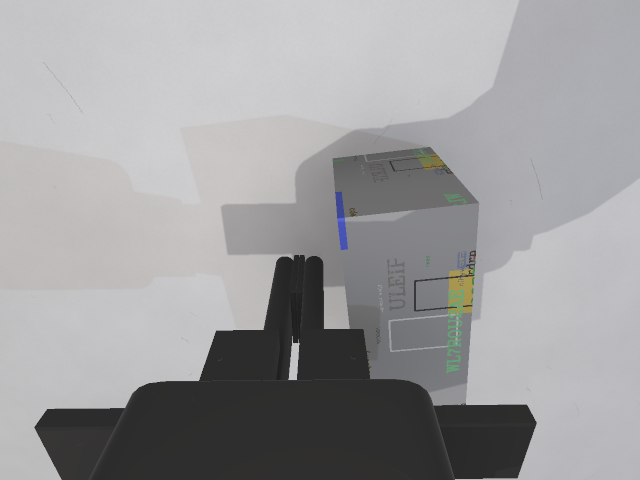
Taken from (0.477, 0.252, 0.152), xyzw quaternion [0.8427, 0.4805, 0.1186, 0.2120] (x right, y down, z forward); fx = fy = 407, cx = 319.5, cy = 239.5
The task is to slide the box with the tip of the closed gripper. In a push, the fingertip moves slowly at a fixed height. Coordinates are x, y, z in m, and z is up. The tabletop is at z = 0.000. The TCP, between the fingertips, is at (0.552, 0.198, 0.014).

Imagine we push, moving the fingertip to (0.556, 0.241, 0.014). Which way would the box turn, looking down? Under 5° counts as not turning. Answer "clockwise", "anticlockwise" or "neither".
clockwise
